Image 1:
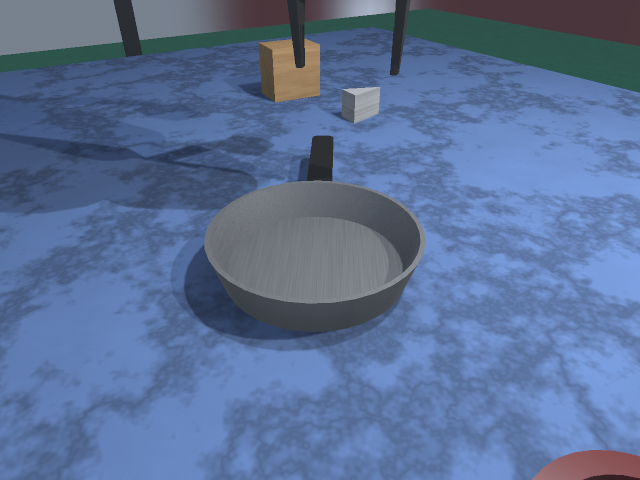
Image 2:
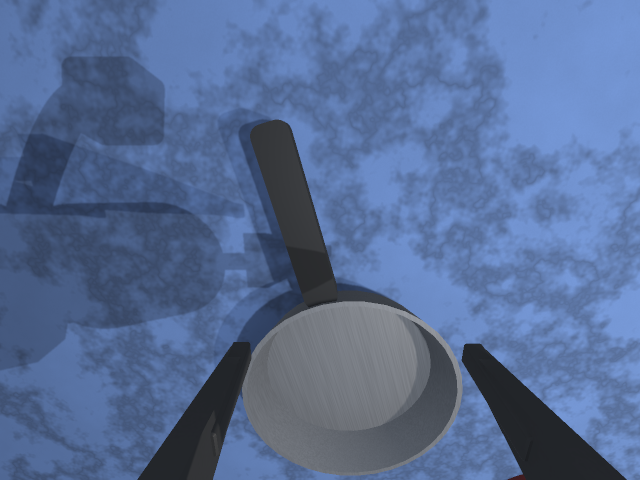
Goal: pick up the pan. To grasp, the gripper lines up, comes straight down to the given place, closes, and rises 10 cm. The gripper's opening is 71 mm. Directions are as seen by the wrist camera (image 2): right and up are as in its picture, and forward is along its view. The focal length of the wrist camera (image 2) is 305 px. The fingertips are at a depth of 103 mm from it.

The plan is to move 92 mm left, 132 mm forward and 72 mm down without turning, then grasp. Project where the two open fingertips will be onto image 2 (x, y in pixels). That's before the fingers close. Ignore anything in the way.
[171, 382] and [262, 383]

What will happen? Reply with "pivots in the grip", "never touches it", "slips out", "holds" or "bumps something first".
pivots in the grip

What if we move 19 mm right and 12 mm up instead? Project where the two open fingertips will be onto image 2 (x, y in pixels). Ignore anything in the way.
[306, 316] and [518, 317]

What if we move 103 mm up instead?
[251, 46] and [462, 44]

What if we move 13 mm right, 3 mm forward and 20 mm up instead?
[289, 290] and [494, 291]

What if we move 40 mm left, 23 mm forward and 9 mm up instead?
[168, 308] and [339, 309]

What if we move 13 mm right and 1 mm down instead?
[288, 354] and [499, 356]

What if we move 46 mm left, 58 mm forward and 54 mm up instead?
[188, 208] and [322, 208]

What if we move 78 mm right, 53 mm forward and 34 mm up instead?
[427, 247] and [567, 247]

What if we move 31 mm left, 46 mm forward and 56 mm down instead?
[209, 429] and [355, 431]
